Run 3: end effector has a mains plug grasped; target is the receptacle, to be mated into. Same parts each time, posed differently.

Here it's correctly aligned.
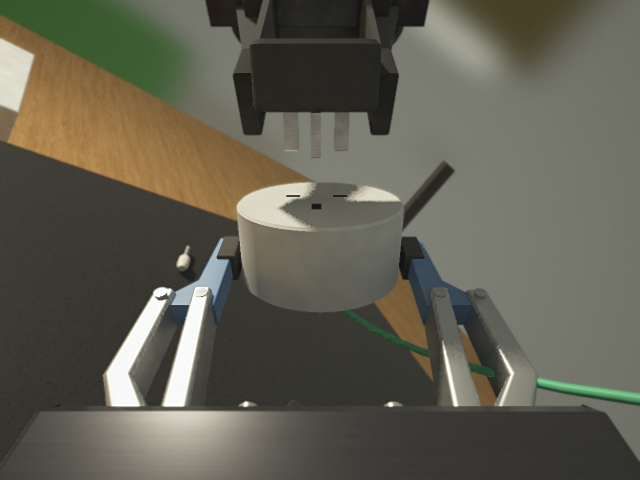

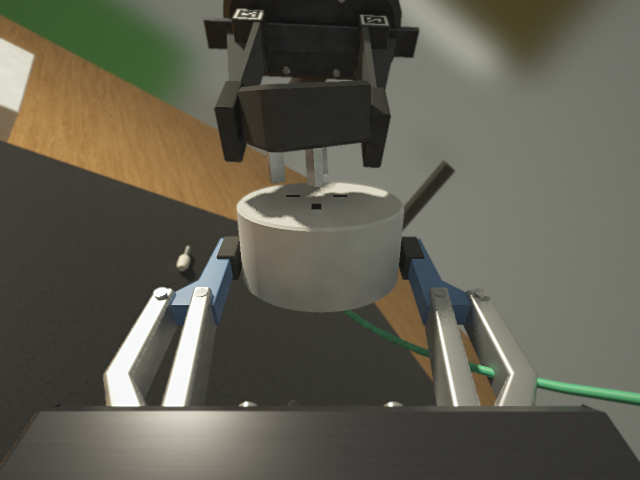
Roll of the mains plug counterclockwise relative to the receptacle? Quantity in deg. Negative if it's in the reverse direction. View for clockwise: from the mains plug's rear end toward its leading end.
27
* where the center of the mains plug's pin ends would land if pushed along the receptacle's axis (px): (308, 199)
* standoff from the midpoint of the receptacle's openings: 7.6 mm

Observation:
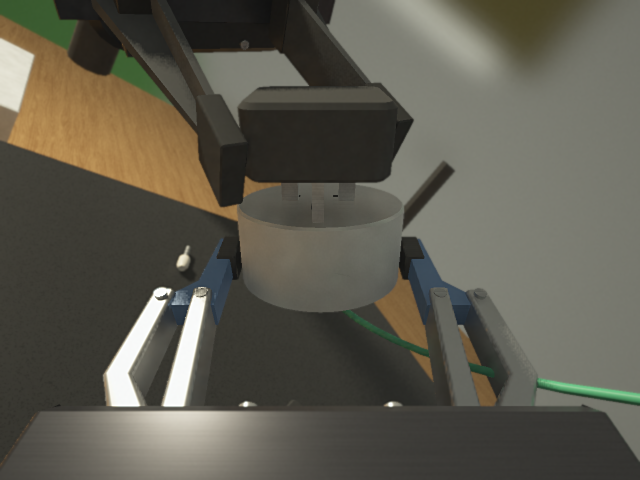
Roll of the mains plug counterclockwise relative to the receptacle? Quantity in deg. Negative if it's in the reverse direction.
0
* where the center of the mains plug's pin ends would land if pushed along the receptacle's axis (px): (318, 220)
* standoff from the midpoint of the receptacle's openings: 4.3 mm

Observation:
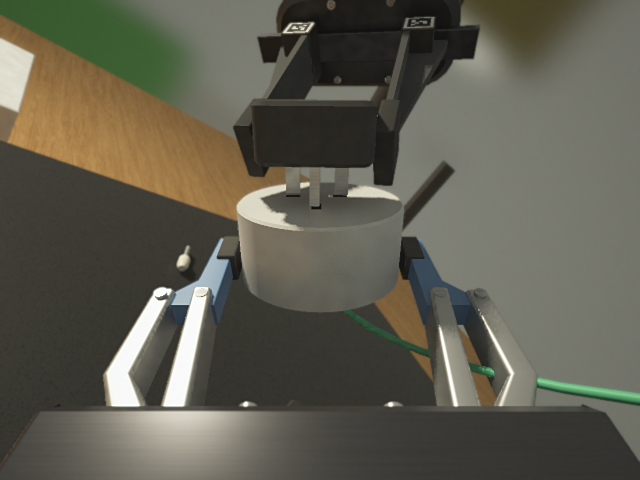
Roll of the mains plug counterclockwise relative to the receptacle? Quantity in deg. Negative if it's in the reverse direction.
-3
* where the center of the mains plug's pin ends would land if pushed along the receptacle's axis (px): (316, 202)
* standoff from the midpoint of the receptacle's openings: 1.5 mm

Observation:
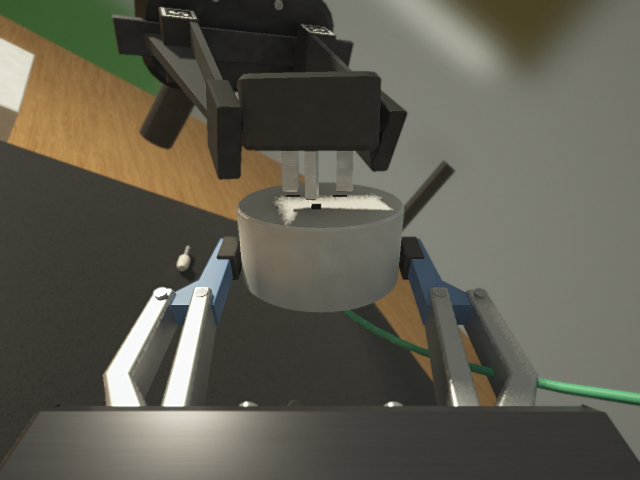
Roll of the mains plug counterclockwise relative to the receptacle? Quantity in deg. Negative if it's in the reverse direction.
-6
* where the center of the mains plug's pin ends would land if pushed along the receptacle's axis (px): (314, 215)
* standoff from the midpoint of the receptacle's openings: 8.2 mm

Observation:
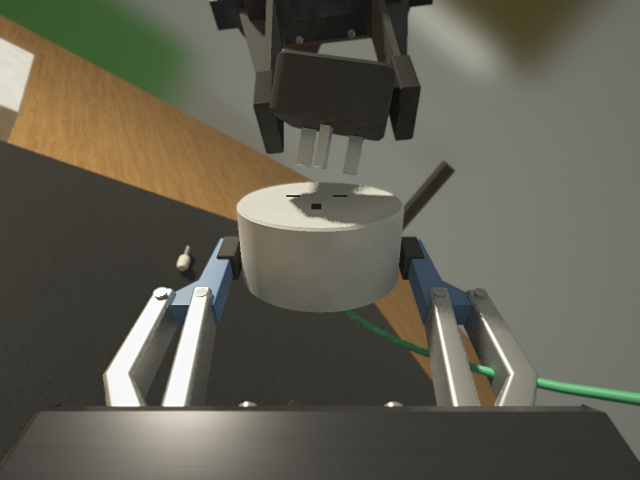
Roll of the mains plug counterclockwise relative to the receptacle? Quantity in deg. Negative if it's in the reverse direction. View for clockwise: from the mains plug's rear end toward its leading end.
-11
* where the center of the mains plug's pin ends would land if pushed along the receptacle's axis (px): (322, 200)
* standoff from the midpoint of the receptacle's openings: 14.0 mm

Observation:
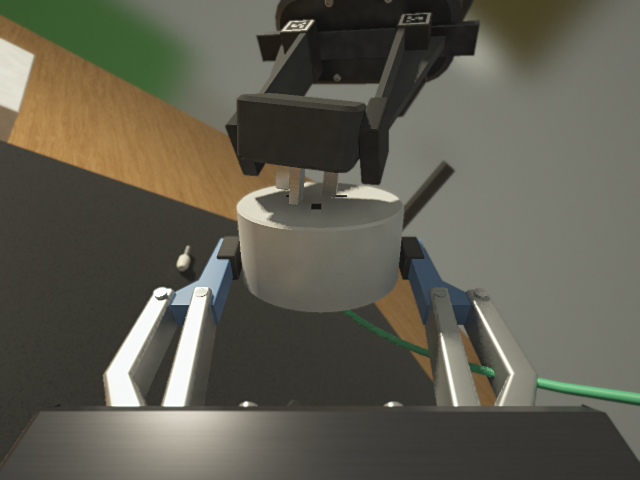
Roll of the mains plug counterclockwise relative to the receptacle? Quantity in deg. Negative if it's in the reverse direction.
-12
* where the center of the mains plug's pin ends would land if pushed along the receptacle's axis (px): (300, 202)
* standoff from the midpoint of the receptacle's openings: 2.2 mm

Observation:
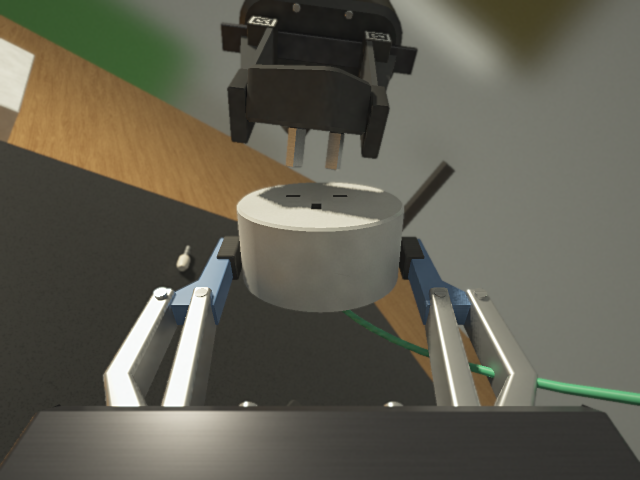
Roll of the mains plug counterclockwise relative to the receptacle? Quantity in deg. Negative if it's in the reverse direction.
-30
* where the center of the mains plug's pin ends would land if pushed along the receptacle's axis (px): (303, 192)
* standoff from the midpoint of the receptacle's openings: 12.3 mm
